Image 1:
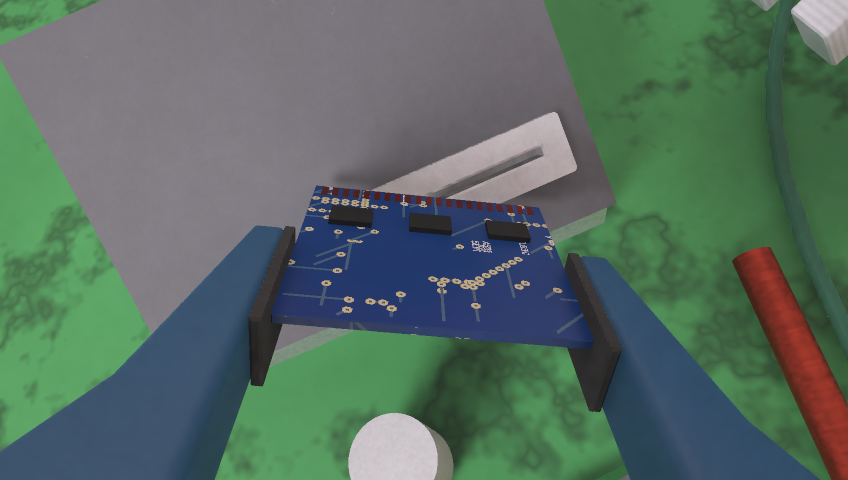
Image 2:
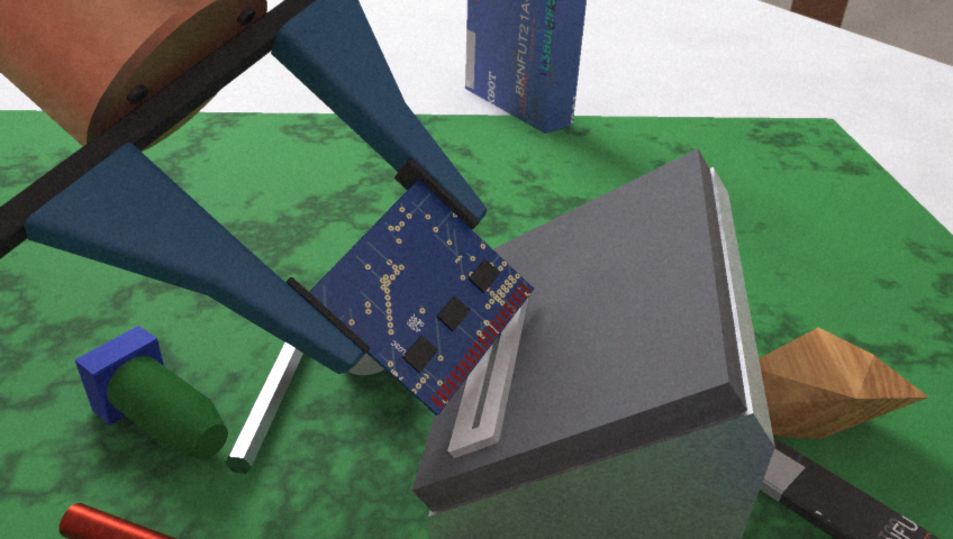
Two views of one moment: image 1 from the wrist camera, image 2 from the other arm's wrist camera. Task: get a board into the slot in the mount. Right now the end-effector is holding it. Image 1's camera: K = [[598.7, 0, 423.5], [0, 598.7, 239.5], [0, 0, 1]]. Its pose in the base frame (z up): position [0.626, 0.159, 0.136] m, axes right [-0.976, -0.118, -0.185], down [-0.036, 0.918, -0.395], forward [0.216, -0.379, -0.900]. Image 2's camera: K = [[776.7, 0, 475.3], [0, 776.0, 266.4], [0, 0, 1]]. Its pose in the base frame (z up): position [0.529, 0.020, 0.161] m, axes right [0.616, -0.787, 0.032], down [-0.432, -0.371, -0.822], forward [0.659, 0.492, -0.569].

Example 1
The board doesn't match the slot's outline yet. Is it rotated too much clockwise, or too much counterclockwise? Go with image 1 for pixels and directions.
It's rotated too much clockwise.
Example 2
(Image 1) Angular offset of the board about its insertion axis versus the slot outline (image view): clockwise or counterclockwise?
clockwise
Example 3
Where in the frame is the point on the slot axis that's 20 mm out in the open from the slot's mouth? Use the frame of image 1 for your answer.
[451, 207]
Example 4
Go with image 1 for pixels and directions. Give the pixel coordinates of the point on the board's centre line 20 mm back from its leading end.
[430, 250]
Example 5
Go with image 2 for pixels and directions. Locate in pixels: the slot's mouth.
[489, 363]
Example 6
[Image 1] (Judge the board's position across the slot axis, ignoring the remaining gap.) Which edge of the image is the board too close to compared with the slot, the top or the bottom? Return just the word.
bottom
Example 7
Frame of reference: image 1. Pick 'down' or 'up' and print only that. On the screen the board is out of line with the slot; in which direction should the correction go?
up
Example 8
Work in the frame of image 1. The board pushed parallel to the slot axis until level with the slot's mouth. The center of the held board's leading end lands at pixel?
[427, 198]
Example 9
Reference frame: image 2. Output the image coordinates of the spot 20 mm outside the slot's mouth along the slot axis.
[443, 306]
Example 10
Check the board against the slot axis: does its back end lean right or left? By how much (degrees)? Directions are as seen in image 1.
3 deg left
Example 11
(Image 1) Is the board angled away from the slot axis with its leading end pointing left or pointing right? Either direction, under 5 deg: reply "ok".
ok
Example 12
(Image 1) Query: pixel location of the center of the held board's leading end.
[428, 199]
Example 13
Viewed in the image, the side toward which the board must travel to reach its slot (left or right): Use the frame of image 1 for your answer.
Right
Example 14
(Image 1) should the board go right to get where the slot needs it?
yes
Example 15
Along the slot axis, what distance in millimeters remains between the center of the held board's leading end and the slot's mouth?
2.3 mm
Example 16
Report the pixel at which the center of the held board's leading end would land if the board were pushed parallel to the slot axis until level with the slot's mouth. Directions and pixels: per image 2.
[493, 355]
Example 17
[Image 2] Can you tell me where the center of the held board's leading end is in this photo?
[488, 349]
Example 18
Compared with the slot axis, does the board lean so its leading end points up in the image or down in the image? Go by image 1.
up
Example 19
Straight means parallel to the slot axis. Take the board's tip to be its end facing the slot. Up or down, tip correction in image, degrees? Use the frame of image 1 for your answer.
Down 19°
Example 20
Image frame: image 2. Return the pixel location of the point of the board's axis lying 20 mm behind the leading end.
[430, 295]
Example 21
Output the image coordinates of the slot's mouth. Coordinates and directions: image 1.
[441, 195]
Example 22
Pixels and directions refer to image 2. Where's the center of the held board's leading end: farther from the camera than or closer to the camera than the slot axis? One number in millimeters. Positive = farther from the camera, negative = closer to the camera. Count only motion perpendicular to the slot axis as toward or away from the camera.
2.1
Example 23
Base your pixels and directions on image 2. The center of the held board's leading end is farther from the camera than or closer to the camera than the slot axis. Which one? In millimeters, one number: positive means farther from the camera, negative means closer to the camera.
2.1
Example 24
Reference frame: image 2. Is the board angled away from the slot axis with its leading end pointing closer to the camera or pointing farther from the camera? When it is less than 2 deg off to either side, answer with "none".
closer
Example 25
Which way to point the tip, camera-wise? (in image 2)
Away from the camera.
